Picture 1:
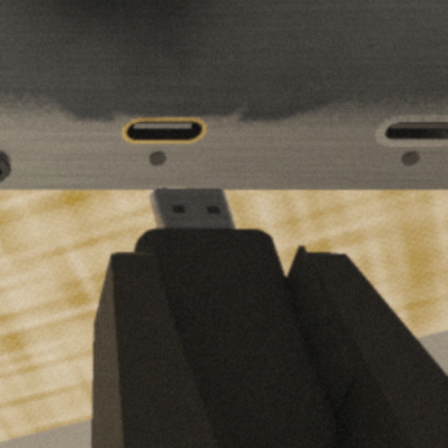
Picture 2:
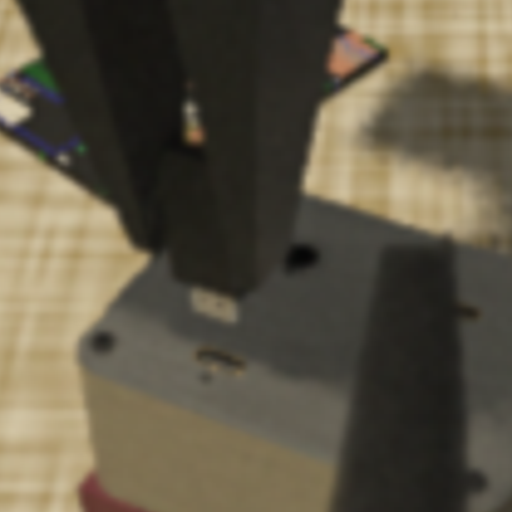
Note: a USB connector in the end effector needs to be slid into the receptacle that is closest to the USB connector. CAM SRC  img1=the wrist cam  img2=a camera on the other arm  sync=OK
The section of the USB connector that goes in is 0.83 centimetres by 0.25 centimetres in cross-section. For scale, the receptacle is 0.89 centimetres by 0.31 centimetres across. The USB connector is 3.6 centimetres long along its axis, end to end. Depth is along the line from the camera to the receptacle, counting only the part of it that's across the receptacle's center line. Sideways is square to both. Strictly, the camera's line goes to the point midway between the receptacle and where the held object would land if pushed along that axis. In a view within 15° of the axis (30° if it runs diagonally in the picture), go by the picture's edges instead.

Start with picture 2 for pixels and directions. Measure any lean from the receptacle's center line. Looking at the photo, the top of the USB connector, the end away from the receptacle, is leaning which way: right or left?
left
